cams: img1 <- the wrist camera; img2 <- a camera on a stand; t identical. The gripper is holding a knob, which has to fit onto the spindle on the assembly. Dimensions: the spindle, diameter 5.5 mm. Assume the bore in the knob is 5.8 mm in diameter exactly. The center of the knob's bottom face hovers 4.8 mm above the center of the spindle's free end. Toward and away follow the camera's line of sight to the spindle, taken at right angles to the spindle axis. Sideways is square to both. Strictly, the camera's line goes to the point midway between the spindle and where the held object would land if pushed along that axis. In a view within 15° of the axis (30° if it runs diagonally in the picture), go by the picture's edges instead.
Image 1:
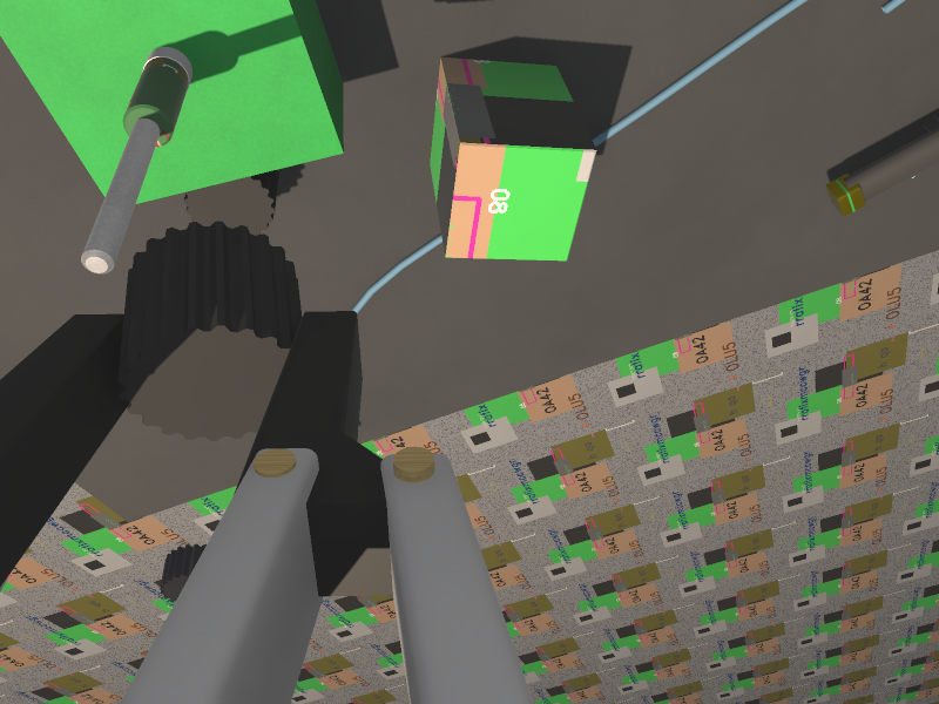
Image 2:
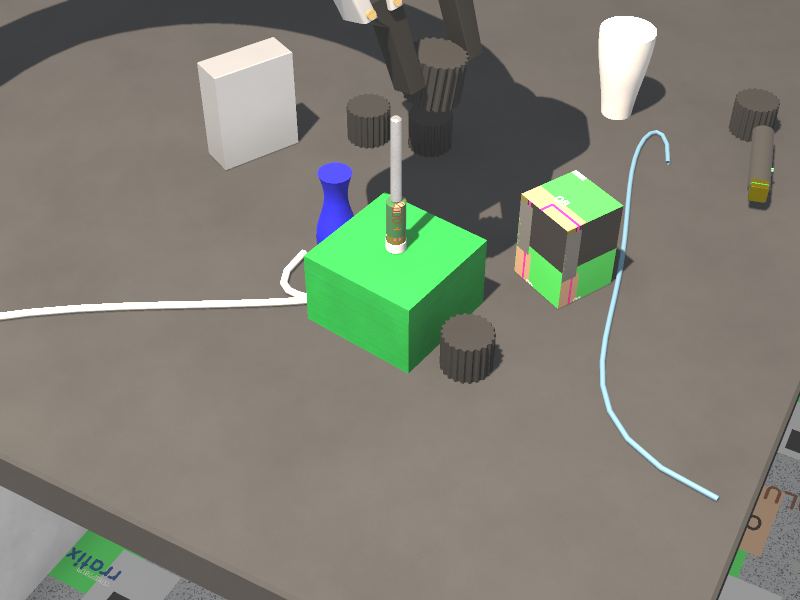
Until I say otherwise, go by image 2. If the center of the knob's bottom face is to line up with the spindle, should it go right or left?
Left
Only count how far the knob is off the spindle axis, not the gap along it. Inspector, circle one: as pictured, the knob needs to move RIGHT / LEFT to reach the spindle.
Left
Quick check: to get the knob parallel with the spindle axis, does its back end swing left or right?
Left
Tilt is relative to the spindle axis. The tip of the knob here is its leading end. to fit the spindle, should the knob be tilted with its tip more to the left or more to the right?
right
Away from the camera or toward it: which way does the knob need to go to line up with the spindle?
toward
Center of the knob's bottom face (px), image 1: (215, 284)
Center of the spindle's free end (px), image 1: (96, 265)
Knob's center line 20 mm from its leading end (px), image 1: (216, 369)
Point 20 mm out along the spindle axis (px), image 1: (67, 342)
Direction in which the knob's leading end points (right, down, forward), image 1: [-0.22, -0.74, 0.63]
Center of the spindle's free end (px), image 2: (396, 117)
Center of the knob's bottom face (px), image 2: (431, 95)
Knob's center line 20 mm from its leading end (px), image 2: (438, 60)
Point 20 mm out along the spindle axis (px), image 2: (396, 81)
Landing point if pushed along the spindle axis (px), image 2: (431, 104)
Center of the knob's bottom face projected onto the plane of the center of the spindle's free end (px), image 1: (218, 267)
